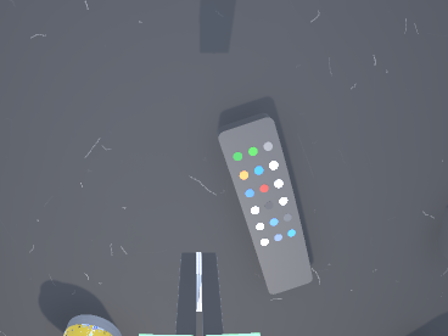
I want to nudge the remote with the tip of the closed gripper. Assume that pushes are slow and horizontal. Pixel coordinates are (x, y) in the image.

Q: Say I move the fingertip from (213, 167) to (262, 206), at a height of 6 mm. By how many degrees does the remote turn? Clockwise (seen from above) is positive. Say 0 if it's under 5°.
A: 19
